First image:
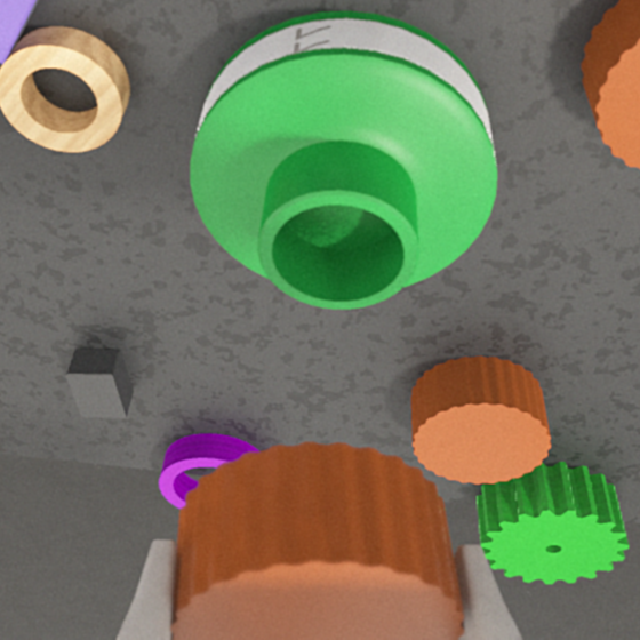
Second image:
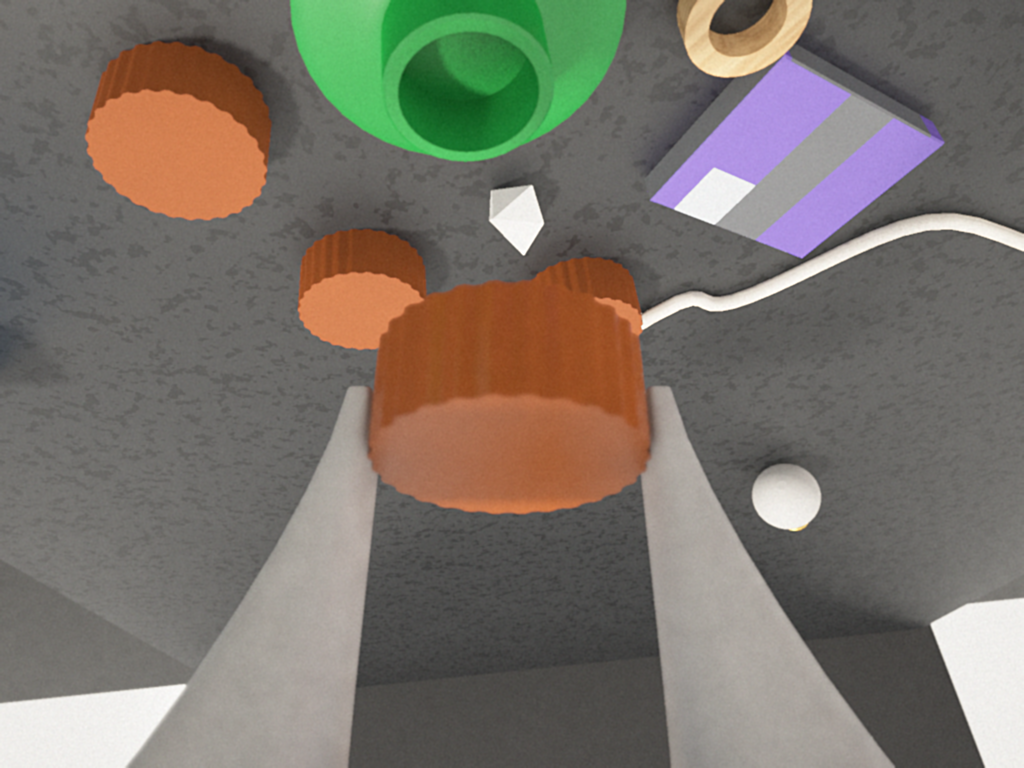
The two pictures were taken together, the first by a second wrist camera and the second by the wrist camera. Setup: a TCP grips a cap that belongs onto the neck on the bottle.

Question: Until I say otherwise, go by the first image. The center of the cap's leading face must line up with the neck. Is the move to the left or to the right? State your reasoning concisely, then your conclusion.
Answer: Leading end at (312, 521), neck at (337, 255)
Gap along the axis ≈ 60.7 mm
Pushed straight on, it lands at (329, 249)
Its miss has a component of 8.5 px to the left
Scale that way ≈ 4.87 px/mm
Offset = 8.5 / 4.87 = 1.7 mm
Answer: right
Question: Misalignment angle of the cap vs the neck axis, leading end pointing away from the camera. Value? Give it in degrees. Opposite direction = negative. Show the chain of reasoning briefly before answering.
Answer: If it were straight, the cap would be seen about 60° from end-on
It's seen about 59° from end-on
Its back end leans 60 - 59 = 1° nearer to the camera, so its leading end points further from the camera
Answer: 1
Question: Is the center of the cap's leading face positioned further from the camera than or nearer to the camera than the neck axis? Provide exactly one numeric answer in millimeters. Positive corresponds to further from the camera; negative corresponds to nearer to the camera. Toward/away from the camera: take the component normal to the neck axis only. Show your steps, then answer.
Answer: The first image: leading end at (312, 521), neck at (337, 255)
The second image: leading end at (509, 360), neck at (469, 96)
Let g be the gap along the axis, d the offset away from the first image's camera, and s the offset to the right in the first image
s ≈ -1.8 mm
In the first image it looks 40.3 mm out along the axis: 0.68 g + 0.73 d + 0.01 s = 40.3
In the second image it looks 38.3 mm out along the axis: 0.61 g - 0.79 d + 0.01 s = 38.3
Solving: g = 60.9 mm, d = -1.5 mm
Answer: -1.5
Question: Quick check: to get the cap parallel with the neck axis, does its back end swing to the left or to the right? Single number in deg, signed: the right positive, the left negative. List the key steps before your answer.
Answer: Leading end at (312, 521)
10 mm back along its center line: (315, 585)
If it were straight, that would be at (308, 586)
The difference has a component of 6.9 px to the right
At about 7.03 px/mm, that's 6.9 / 7.03 = 1.0 mm
Its back end leans asin(1.0 / 10) = 6° that way, so its leading end points to the left
Answer: -6
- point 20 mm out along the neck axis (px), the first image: (333, 328)
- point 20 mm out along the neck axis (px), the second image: (477, 168)
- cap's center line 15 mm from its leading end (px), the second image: (509, 449)
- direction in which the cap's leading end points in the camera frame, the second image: [0.00, -0.86, 0.50]
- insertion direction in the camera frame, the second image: [-0.10, -0.85, 0.52]
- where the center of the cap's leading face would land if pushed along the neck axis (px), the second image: (479, 102)
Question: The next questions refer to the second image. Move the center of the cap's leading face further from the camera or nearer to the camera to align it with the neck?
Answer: nearer
